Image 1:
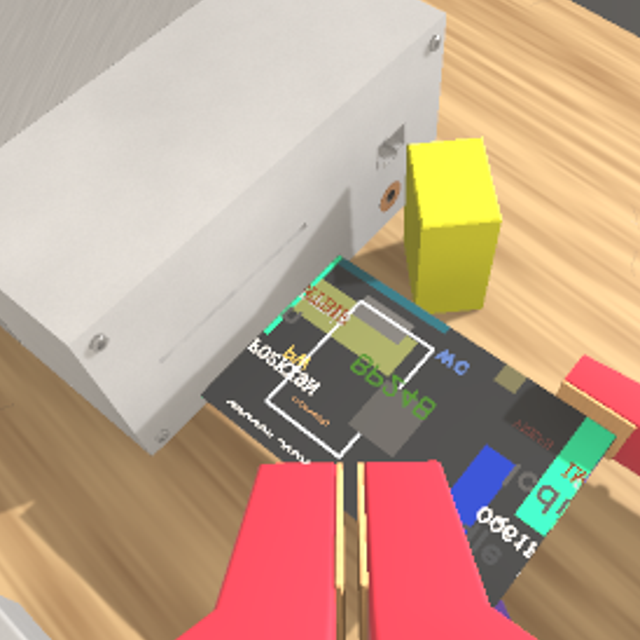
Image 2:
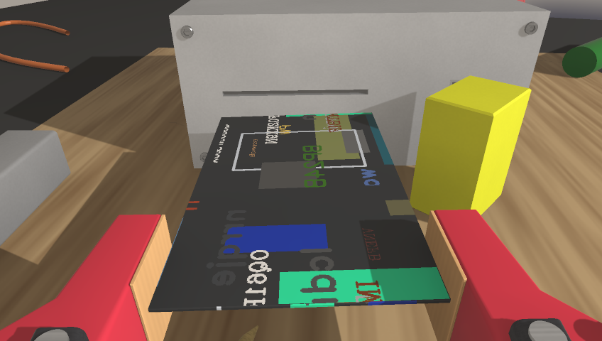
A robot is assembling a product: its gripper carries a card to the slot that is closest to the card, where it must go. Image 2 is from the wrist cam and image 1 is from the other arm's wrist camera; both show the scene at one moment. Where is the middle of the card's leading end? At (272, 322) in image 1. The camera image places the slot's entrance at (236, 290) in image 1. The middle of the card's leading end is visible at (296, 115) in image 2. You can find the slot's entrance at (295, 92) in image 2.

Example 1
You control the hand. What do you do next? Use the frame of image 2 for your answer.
Shift the card 4.4 mm toward the camera. Then push it straight in.
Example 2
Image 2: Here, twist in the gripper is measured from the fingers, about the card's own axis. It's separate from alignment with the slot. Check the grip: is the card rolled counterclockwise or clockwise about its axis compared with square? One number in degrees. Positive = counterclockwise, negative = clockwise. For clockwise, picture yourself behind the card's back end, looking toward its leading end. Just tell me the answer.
+1
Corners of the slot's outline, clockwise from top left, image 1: (160, 359), (304, 223), (305, 228), (162, 363)
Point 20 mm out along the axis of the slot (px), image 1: (293, 330)
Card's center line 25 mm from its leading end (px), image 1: (345, 374)
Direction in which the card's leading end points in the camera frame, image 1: [-0.77, -0.55, 0.32]
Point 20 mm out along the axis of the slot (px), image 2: (295, 113)
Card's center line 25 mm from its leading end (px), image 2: (297, 148)
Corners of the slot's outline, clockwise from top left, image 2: (223, 91), (367, 89), (366, 94), (224, 96)
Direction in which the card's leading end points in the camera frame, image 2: [-0.01, -0.51, 0.86]
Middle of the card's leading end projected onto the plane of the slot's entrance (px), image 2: (296, 103)
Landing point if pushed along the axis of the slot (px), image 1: (240, 299)
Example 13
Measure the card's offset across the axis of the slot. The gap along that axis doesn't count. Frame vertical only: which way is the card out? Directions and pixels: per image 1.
Toward the bottom
